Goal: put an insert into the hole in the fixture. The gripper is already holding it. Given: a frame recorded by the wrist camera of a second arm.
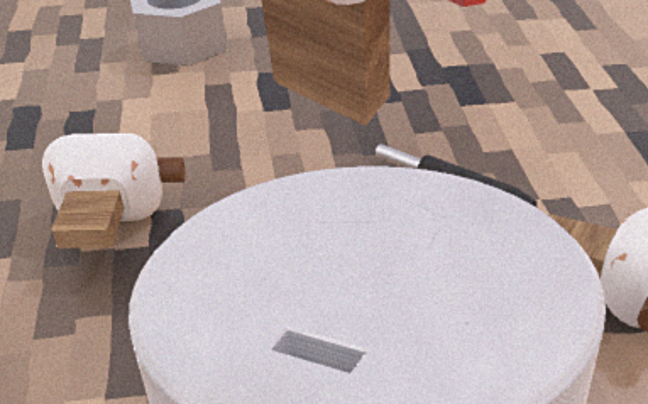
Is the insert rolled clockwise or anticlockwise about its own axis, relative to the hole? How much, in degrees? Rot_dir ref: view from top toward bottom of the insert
8 degrees clockwise

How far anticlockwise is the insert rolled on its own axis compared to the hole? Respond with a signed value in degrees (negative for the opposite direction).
-8

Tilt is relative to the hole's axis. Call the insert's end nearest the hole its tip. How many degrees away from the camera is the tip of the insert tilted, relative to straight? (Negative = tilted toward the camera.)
20°

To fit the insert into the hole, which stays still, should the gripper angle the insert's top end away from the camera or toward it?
Angle the top end 20 degrees away from the camera.

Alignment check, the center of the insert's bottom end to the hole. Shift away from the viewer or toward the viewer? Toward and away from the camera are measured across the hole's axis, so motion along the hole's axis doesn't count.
away

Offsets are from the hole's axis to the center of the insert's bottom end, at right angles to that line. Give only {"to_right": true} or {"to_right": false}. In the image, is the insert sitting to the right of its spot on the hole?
{"to_right": true}

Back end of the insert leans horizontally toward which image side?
Left
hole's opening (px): [318, 349]
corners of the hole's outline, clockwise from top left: [287, 327], [366, 350], [350, 371], [270, 348]
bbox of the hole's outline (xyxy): [270, 327, 366, 371]
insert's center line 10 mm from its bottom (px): [326, 24]
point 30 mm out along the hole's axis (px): [305, 185]
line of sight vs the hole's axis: 51 degrees
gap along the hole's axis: 43.8 mm
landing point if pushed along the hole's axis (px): [344, 353]
